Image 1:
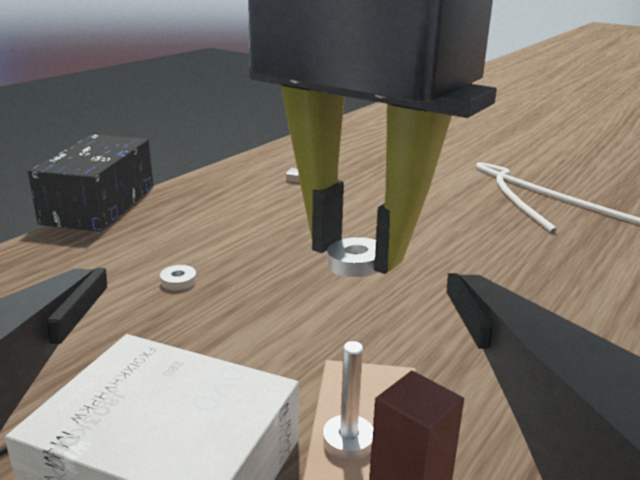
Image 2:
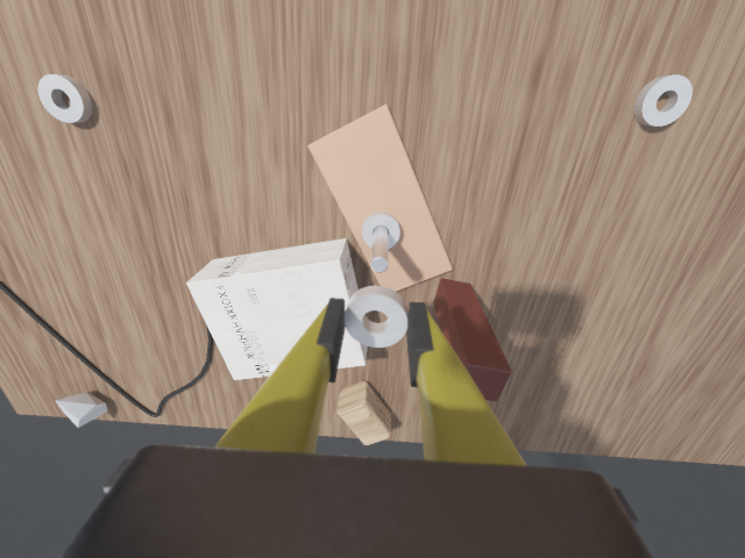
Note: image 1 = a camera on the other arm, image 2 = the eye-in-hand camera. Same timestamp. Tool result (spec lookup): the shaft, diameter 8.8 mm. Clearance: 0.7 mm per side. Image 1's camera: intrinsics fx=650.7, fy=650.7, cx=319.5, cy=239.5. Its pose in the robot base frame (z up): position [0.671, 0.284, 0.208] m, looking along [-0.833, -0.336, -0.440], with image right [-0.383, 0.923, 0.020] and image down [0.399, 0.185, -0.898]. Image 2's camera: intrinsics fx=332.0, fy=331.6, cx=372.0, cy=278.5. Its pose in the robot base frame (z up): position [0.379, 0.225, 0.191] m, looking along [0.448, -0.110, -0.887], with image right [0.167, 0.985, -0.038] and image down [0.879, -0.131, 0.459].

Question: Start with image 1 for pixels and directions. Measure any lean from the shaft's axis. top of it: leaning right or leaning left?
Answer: left

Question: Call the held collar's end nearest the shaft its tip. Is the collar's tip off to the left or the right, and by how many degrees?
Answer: The right, 4°

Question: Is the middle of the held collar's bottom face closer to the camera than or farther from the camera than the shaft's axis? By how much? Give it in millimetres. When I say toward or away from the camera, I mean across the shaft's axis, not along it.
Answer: 1 mm closer

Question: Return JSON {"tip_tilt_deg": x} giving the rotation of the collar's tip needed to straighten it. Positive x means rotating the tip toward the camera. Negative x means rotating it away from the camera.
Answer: {"tip_tilt_deg": -2}
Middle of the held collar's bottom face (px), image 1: (356, 264)
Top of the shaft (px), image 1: (353, 346)
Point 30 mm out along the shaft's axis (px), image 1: (356, 287)
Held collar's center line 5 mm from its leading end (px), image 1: (356, 253)
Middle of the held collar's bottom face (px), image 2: (377, 312)
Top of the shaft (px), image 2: (379, 265)
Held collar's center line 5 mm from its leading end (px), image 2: (376, 319)
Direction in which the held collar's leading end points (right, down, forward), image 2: [0.12, -0.46, 0.88]
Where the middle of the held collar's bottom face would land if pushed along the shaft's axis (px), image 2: (379, 266)
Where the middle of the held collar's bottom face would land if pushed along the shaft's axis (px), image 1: (352, 347)
